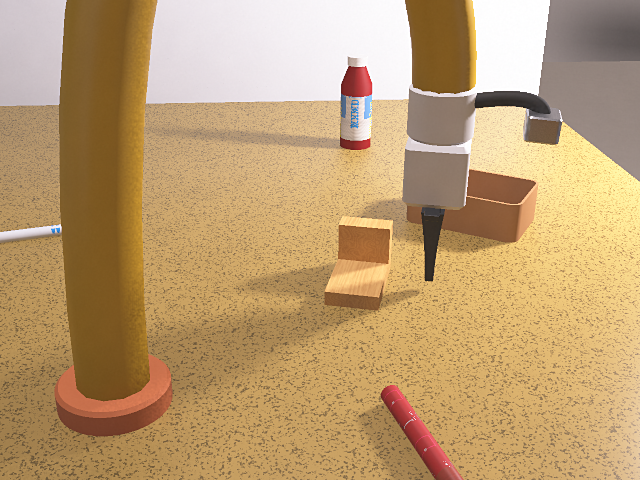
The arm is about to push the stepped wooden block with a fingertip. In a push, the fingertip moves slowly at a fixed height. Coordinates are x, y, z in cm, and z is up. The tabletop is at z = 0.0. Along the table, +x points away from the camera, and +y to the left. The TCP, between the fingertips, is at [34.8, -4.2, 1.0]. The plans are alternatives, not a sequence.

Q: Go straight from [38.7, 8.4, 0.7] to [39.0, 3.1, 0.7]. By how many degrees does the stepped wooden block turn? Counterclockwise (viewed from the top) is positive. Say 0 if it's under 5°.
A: -20

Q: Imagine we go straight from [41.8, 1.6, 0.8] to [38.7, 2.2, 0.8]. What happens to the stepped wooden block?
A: It slides along with almost no turn.

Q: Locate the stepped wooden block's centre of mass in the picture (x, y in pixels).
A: [361, 263]

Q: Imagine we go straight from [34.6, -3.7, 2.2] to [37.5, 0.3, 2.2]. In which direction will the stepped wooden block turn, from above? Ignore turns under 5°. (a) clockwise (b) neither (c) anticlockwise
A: c

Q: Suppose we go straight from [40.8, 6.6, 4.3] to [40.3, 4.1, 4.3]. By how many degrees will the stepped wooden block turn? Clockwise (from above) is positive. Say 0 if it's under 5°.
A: 7

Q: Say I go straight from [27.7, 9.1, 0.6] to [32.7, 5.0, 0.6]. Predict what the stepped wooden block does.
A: It slides along with almost no turn.

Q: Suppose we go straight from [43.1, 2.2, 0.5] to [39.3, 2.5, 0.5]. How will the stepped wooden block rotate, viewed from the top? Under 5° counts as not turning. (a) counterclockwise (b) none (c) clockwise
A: b

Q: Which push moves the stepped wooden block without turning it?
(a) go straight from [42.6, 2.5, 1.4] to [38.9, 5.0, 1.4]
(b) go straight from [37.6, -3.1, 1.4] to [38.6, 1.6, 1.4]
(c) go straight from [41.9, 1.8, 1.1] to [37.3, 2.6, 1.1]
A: (c)

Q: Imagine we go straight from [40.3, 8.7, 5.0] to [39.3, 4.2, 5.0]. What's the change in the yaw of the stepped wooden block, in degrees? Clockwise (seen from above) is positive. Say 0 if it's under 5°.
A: 7

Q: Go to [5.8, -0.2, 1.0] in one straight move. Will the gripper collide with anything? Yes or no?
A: Yes

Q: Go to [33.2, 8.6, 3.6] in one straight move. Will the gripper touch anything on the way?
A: No

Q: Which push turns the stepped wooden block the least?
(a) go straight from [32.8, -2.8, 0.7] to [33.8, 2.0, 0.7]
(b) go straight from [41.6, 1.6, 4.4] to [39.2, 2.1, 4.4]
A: (b)

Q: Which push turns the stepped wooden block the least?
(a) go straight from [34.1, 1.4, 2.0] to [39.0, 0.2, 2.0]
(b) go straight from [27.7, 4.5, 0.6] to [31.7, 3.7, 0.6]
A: (b)
